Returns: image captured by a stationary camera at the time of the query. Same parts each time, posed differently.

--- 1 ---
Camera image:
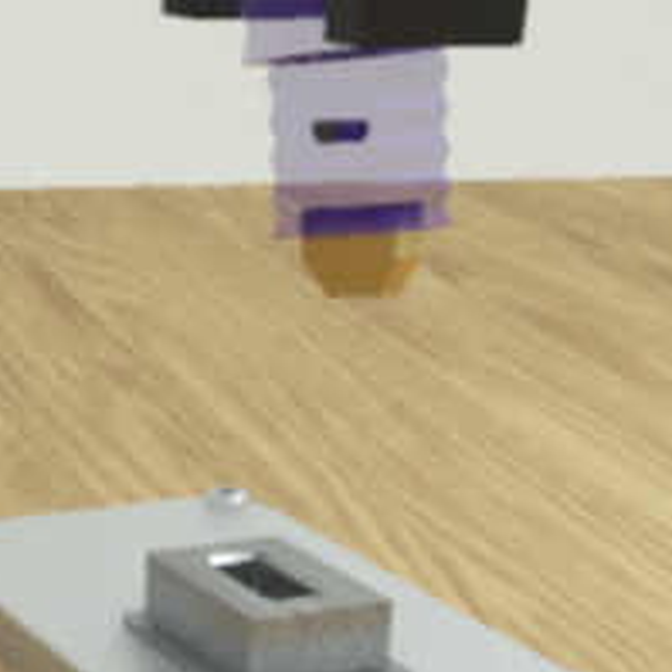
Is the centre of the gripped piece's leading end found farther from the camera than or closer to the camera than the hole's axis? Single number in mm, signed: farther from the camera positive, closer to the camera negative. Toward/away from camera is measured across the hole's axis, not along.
+11

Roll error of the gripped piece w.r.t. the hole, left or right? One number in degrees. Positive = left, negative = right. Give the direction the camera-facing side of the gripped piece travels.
-20

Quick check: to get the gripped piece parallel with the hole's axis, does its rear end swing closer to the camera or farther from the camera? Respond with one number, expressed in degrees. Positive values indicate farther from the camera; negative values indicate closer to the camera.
-8

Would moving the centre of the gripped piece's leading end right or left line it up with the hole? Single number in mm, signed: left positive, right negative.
+9

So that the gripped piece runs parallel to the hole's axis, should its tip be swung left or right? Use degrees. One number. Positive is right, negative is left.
-6

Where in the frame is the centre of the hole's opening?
(265, 575)

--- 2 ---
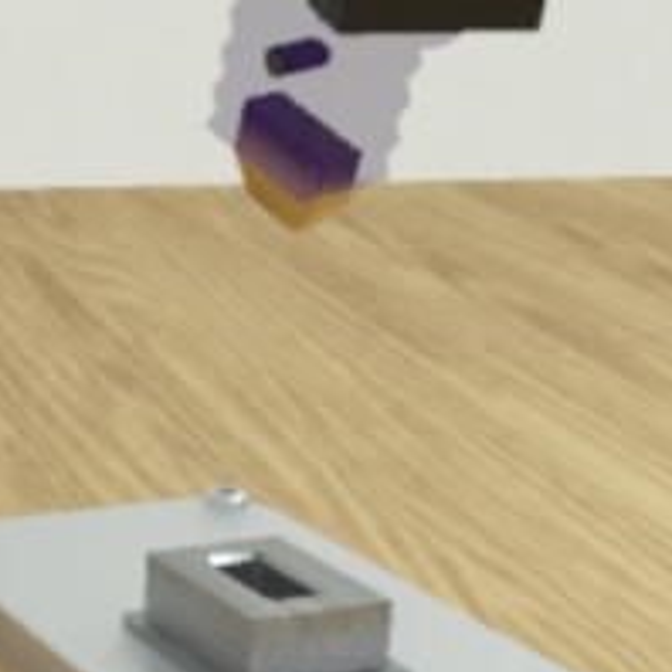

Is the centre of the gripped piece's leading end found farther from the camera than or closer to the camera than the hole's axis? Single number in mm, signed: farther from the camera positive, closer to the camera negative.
-2

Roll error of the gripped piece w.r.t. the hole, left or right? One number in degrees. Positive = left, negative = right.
-14

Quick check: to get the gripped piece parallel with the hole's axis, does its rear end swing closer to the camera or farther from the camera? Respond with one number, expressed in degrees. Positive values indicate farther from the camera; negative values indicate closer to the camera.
+21

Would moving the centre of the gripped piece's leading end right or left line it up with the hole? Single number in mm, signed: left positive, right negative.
-1

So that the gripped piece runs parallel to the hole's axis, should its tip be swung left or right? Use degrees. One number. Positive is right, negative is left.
+10

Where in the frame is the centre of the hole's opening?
(265, 575)

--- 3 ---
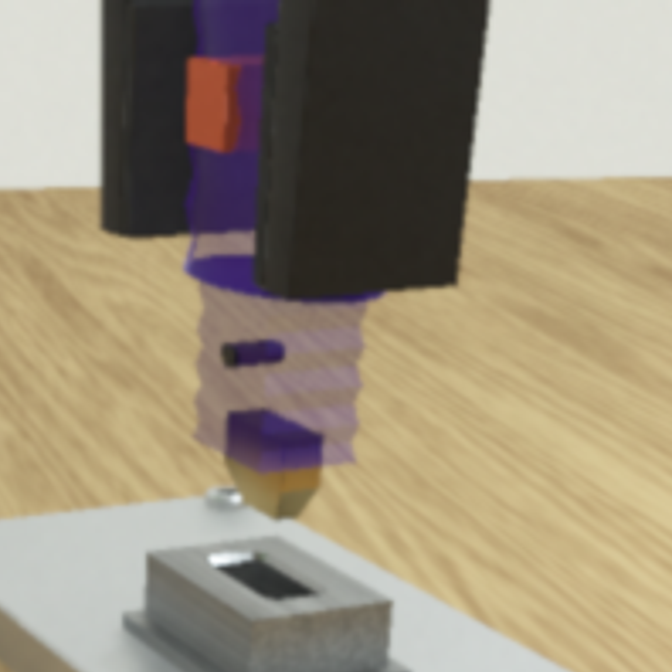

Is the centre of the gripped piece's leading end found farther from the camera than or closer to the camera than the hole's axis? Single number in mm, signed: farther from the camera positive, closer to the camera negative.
0

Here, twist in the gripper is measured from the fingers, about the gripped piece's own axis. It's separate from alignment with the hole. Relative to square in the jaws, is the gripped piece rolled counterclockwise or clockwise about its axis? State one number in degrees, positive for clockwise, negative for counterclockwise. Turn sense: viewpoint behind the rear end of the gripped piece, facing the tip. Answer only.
0

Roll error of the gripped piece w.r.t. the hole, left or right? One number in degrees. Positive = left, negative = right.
0

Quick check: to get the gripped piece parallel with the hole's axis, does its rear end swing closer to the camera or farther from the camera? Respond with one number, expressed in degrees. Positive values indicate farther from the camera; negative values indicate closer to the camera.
0

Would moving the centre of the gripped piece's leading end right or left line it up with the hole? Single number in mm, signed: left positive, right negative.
0

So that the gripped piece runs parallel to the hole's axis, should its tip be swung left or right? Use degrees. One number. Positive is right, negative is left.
0

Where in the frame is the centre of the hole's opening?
(265, 575)

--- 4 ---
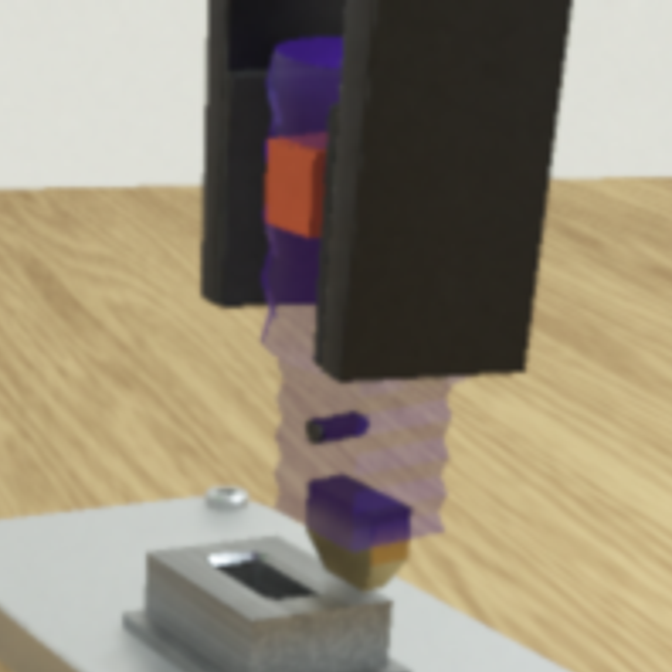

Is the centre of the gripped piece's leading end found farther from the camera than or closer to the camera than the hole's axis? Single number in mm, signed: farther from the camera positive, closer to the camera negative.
-3

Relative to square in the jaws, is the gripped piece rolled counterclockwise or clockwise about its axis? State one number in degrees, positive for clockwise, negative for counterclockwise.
-12

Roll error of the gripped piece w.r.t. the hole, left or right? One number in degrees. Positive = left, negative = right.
-3

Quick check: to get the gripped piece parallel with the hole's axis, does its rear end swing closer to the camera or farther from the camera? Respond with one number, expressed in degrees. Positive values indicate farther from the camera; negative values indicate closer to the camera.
+3

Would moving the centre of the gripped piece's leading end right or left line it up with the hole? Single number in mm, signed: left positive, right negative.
+10

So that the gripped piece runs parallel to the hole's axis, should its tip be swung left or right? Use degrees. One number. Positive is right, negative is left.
-2

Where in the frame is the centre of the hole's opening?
(265, 575)

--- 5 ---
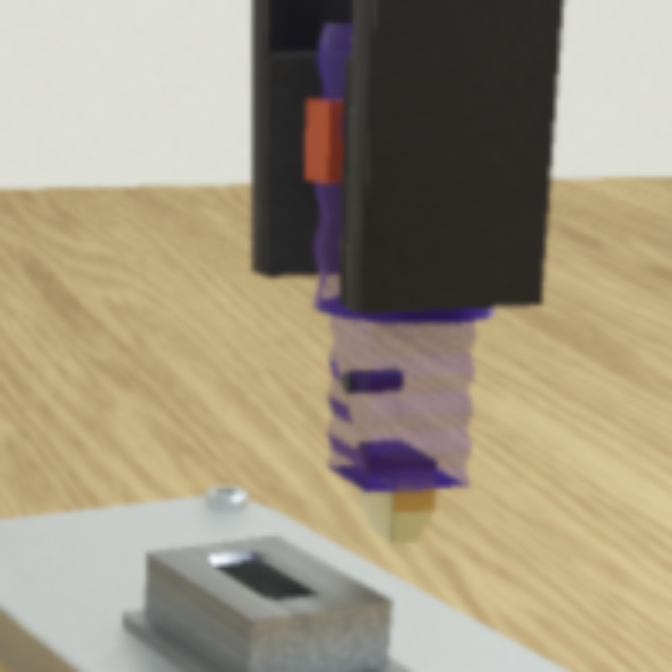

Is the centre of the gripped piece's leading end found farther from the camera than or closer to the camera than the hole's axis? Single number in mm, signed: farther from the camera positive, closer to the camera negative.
+8

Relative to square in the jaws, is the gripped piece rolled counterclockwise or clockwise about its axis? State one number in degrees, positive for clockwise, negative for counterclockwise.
0

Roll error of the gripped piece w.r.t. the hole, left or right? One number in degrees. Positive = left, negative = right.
+14

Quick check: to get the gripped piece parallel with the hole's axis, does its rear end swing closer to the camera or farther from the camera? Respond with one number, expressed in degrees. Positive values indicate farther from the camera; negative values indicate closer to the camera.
-4

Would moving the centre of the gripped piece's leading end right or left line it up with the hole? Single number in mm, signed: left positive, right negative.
+14

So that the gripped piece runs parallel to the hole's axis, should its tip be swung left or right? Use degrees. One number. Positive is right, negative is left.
-3

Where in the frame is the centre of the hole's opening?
(265, 575)

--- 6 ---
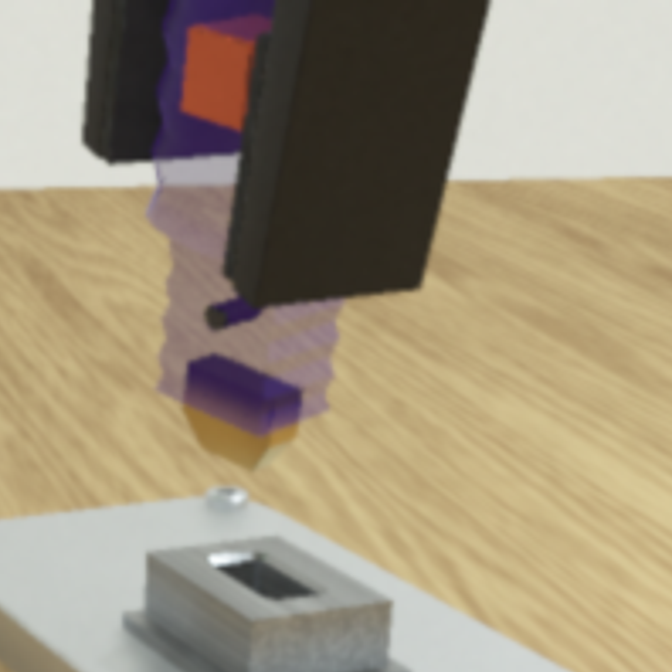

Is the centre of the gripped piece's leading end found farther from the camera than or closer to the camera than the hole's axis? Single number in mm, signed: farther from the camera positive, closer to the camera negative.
+7

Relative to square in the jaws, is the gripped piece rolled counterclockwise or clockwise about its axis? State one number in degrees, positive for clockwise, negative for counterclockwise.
-20

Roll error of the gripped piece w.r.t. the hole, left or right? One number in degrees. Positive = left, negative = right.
-21

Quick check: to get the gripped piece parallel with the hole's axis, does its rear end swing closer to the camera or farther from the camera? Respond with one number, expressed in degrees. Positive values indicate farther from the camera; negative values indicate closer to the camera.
+9

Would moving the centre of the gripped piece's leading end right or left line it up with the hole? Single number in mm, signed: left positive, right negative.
-4

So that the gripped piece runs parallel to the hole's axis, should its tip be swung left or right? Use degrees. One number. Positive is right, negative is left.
+4

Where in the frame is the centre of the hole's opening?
(265, 575)

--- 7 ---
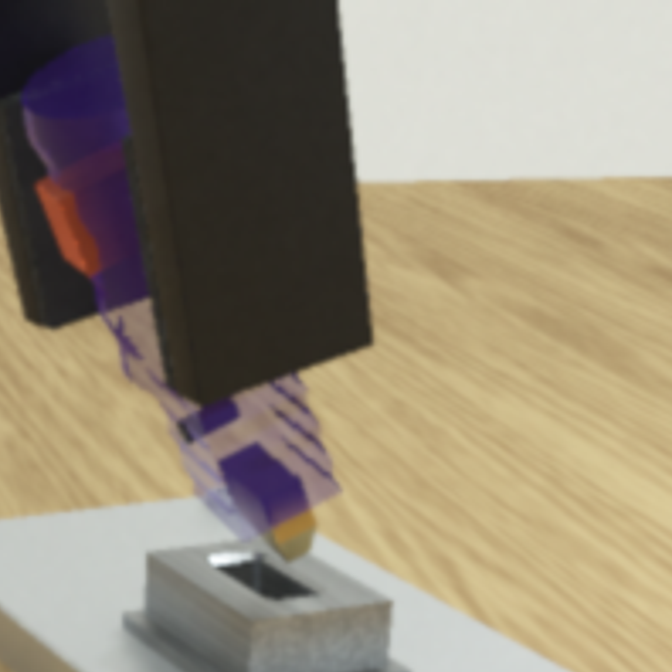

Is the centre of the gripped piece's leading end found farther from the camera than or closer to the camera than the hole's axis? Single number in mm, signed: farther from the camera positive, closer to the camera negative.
-3

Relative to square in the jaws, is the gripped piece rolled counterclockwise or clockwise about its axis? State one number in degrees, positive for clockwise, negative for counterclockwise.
+8

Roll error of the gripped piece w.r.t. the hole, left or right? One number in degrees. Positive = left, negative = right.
+8

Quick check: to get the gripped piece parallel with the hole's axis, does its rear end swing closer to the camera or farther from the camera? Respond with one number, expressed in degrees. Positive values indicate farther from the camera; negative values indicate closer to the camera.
+13

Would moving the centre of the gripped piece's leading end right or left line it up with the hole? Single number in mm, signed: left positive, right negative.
+2

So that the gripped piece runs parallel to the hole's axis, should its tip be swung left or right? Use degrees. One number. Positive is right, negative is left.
-21

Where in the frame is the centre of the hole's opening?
(265, 575)

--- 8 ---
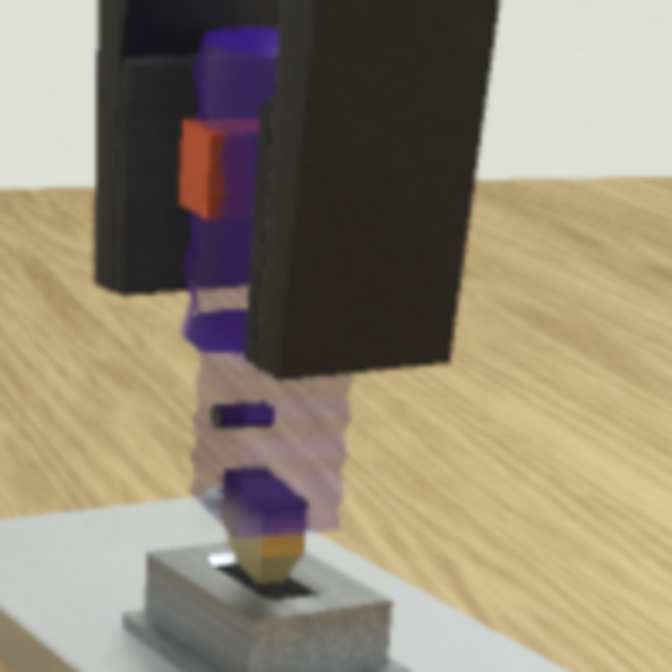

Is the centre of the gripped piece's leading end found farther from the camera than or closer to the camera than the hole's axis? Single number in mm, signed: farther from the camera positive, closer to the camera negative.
-4

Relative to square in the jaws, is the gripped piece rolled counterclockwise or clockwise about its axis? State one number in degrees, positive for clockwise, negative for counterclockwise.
+8

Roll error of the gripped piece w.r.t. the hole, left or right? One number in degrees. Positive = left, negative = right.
+8

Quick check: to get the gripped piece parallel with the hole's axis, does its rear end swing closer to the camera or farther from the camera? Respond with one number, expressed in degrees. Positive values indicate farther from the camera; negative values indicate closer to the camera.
+2

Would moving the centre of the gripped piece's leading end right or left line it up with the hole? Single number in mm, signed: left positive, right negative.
-1

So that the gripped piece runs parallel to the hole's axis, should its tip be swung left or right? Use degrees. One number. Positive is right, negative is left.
+1

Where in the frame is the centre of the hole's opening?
(265, 575)
